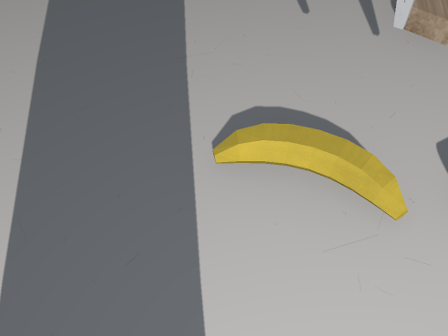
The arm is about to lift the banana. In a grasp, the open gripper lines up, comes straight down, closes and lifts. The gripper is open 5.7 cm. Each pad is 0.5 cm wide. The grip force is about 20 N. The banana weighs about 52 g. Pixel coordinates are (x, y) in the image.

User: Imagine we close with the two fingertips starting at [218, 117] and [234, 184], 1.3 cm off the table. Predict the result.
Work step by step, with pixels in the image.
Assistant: Way in: clear.
The fingers overlap it by 0.3 cm from their tips.
They meet a corner or a slope.
That's too steep for friction to hold.
Answer: It slips out of the fingers as they lift.
